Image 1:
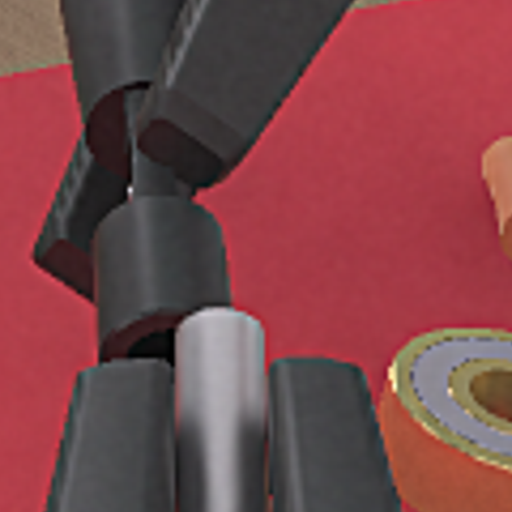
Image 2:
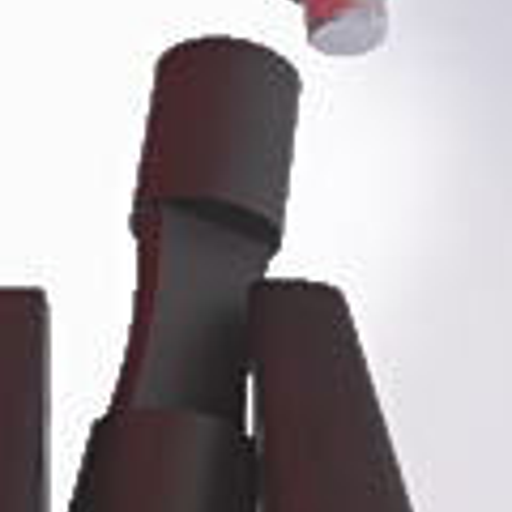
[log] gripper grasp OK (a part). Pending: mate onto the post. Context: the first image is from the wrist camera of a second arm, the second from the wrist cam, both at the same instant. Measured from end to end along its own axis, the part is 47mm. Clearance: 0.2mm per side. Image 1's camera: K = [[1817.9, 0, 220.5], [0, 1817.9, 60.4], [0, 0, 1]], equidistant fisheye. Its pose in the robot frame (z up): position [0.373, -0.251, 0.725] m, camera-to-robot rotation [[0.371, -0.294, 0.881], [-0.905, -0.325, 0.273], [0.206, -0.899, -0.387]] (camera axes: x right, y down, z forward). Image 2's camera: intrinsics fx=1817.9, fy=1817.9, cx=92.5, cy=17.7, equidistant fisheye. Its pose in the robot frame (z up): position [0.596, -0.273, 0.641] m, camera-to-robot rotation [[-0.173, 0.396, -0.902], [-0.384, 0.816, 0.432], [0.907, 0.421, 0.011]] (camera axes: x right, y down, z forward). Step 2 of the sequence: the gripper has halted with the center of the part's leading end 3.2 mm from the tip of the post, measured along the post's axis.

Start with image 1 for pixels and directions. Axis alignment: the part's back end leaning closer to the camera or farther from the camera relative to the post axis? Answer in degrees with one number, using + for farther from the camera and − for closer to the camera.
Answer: 9

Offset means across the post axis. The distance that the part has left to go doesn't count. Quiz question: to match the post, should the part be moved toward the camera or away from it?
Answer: Toward it

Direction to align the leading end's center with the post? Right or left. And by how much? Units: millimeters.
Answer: 4 mm right

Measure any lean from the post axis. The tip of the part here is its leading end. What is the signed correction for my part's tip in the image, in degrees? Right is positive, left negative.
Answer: -4°

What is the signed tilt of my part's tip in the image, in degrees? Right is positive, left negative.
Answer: 4°
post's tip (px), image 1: (219, 330)
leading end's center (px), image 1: (169, 361)
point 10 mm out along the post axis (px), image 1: (218, 220)
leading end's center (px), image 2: (228, 74)
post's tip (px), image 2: (347, 38)
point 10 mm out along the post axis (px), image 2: (359, 160)
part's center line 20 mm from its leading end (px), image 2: (190, 332)
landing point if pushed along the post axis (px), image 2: (226, 35)
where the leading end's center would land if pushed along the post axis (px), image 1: (169, 396)

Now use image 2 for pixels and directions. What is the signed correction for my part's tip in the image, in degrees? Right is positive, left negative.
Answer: -10°

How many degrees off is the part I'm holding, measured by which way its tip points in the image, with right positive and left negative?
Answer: 10°
